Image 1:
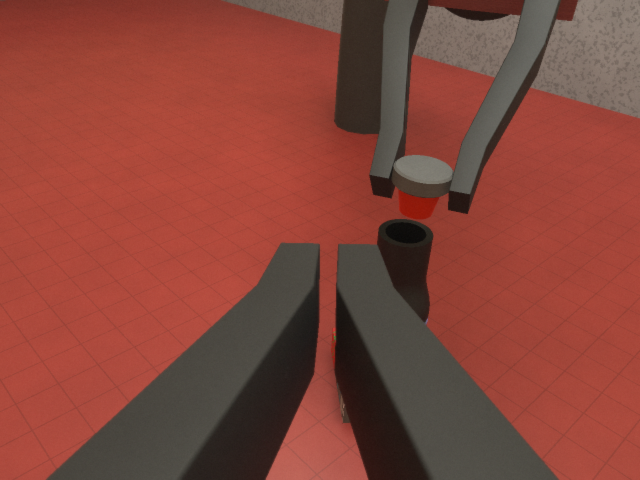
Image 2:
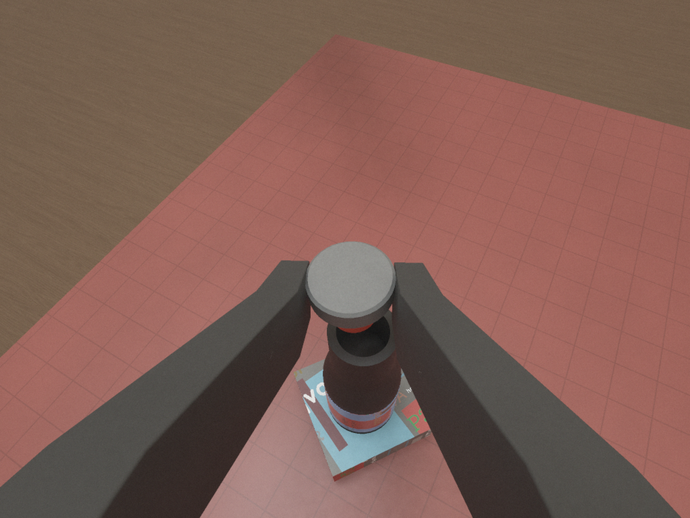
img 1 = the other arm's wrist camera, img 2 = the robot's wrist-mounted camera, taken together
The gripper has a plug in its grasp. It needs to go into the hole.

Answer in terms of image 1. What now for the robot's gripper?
Swing the plug's top 3° to the left, pivoting on its leading end. Shift the plug 0.0032 m to the left and 0.0014 m away from the viewer. Then slide it straight in.
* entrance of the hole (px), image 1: (405, 232)
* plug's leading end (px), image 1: (415, 210)
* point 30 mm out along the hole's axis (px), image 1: (413, 178)
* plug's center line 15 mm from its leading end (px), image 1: (420, 183)
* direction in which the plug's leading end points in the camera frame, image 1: [-0.08, 0.83, 0.55]
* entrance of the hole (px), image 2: (363, 331)
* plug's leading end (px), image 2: (353, 311)
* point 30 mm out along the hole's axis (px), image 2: (363, 291)
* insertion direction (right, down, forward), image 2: [0.02, 0.56, 0.83]
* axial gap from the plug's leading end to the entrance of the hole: 0.0139 m
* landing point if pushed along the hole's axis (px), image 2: (354, 328)
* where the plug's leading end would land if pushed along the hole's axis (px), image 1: (411, 234)
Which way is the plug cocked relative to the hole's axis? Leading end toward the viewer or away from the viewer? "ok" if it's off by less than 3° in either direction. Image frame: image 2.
ok
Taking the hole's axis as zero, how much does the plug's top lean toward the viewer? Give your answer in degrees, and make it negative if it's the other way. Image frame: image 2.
-1
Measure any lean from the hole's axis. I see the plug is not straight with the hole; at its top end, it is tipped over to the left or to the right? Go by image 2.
It is tipped to the left.
